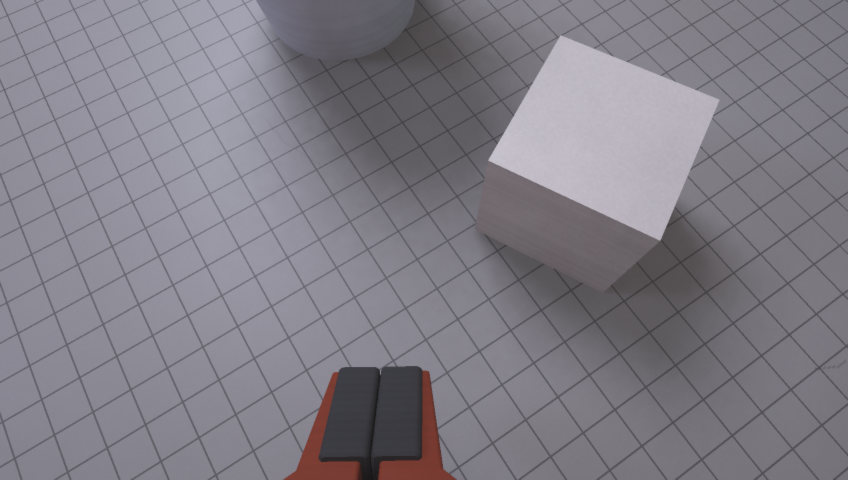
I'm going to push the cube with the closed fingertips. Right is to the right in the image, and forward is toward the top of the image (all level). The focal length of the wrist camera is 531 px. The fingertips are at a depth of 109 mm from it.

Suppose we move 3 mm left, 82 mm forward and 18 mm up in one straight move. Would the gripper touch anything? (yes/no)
no

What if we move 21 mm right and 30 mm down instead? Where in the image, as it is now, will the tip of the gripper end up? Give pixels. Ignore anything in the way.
(472, 405)

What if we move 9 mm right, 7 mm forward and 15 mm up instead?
(424, 347)
